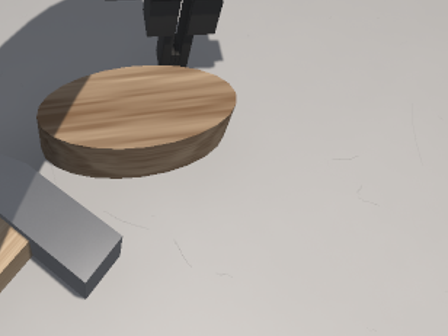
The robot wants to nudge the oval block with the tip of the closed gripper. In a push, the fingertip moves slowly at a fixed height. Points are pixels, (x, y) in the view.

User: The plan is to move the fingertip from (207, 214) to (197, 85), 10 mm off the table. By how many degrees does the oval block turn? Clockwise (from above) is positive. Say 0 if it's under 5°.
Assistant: -44
